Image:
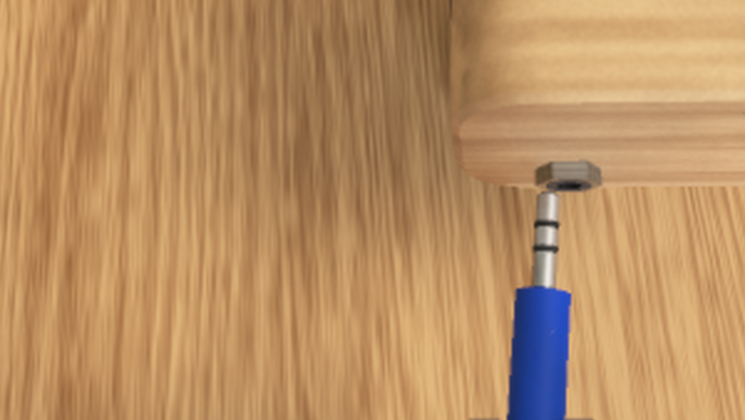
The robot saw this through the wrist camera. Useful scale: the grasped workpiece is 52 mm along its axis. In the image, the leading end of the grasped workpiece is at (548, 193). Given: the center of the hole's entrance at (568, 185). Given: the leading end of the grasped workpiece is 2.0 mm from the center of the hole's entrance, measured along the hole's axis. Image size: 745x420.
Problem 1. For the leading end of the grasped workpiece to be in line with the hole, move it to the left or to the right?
Right
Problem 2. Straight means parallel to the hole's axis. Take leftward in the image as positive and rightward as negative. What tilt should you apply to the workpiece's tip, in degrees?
5°
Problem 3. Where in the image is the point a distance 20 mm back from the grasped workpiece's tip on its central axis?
(540, 337)
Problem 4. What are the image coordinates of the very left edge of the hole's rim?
(555, 186)
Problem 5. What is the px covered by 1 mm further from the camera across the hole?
1.7
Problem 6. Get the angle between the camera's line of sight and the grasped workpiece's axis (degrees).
74°
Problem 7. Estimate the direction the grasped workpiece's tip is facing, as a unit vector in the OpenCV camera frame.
[0.08, -0.90, 0.42]
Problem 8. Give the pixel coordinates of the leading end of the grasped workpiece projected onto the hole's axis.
(569, 199)
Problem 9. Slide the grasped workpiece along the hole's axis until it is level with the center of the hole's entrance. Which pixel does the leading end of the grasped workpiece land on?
(548, 179)
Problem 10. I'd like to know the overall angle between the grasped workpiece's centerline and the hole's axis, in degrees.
5°
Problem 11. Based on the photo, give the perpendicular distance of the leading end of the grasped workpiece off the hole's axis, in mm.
4.8 mm
